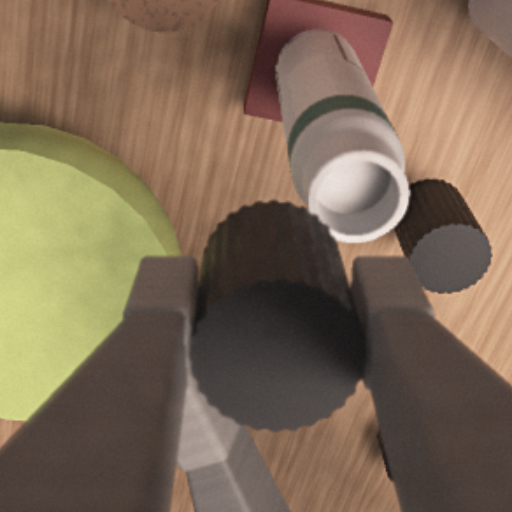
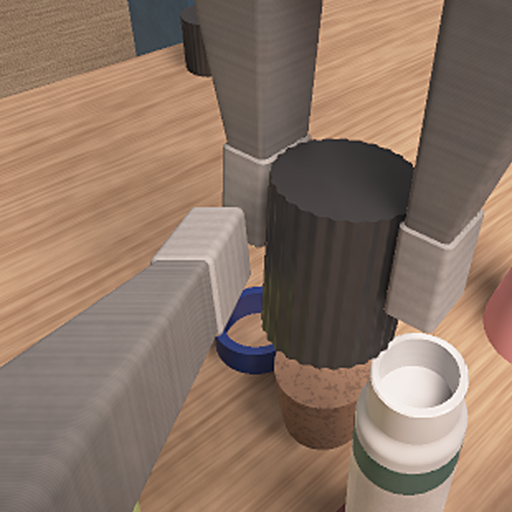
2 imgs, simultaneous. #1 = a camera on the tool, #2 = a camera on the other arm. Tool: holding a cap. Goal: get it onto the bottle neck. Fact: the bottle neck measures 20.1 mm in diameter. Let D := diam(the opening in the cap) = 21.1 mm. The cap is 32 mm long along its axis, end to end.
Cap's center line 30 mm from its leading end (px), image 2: (347, 185)
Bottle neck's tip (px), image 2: (420, 371)
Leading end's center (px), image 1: (271, 265)
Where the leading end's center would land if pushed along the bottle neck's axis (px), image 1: (269, 232)
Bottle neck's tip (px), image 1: (357, 199)
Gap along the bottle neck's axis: 0.012 m
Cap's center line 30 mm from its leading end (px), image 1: (277, 352)

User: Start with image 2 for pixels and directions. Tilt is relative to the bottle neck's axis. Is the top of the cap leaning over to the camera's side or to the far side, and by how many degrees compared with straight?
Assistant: To the far side, 7 degrees.

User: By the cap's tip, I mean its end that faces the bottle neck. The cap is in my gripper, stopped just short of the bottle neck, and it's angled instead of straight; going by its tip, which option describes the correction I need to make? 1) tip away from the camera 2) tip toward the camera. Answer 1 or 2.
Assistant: 1
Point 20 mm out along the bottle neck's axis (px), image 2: (432, 306)

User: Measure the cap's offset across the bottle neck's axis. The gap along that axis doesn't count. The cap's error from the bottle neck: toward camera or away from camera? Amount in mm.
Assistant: Away from camera, 1 mm.

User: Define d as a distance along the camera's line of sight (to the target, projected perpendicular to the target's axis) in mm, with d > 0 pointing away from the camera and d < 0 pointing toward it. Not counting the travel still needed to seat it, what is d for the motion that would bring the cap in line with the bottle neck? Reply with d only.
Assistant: -1
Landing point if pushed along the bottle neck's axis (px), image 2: (328, 357)
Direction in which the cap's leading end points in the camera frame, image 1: [0.00, -0.38, 0.92]
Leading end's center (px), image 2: (330, 317)

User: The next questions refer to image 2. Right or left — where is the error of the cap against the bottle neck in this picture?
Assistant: Left

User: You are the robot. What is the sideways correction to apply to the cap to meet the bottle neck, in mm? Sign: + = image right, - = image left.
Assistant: +19 mm

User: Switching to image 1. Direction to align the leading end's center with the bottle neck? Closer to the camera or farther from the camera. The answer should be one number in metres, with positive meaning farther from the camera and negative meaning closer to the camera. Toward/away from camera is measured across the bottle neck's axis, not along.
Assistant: -0.003

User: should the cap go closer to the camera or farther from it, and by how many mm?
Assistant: closer to the camera, 3 mm

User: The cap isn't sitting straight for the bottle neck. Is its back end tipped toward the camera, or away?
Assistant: Toward

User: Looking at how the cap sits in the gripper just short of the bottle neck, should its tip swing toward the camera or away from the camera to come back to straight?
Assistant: Its tip should swing 7° toward the camera.
